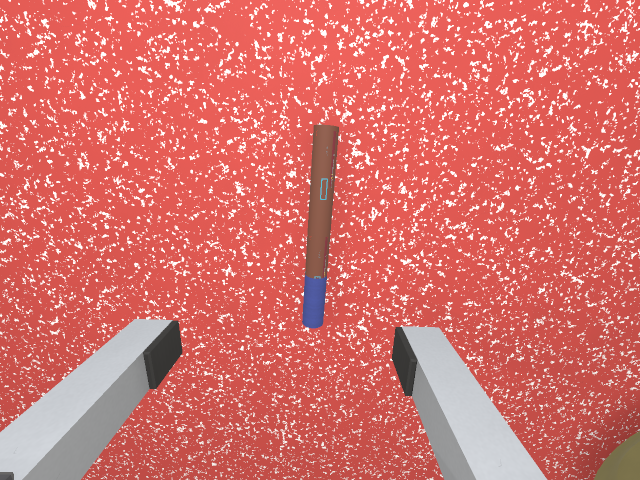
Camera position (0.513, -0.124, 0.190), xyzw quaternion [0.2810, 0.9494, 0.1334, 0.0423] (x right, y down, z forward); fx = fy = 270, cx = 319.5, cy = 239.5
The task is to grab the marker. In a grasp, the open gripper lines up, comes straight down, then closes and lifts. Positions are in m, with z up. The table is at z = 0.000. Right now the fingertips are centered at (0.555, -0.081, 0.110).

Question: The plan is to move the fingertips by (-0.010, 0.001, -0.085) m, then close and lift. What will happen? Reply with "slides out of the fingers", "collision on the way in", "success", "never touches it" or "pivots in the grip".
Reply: never touches it

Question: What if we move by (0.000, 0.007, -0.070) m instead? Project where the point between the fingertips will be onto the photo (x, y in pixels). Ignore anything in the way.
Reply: (308, 274)

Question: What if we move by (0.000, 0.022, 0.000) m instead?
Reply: (322, 383)

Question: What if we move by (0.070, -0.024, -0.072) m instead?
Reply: (187, 291)

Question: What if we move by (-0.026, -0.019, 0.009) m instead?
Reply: (320, 269)

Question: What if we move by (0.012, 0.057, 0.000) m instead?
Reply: (344, 455)

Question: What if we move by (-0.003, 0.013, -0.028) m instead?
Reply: (317, 318)

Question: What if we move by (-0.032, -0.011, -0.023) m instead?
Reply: (342, 245)
